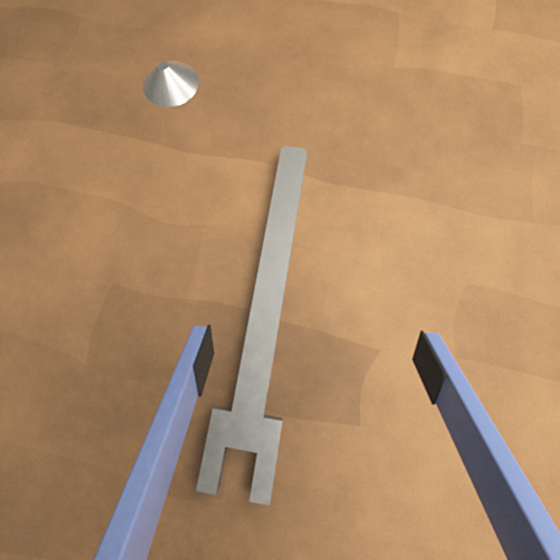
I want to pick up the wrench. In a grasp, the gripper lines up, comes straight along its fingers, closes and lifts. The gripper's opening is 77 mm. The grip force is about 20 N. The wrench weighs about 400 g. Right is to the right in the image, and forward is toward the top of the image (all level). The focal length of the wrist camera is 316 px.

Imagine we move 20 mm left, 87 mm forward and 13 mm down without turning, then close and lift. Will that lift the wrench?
No

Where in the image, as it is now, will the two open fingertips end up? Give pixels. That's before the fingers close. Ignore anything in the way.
[187, 162] and [343, 164]

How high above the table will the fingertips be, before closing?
70 mm

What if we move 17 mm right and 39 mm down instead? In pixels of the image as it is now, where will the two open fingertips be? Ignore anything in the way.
[263, 344] and [418, 348]

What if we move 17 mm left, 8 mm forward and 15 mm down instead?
[182, 323] and [359, 328]

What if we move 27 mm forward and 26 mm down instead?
[227, 285] and [388, 289]

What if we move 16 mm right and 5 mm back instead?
[253, 351] and [459, 358]

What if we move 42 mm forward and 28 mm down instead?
[229, 257] and [384, 261]

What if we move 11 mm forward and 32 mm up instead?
[190, 293] and [455, 300]

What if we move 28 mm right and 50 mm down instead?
[285, 345] and [431, 349]
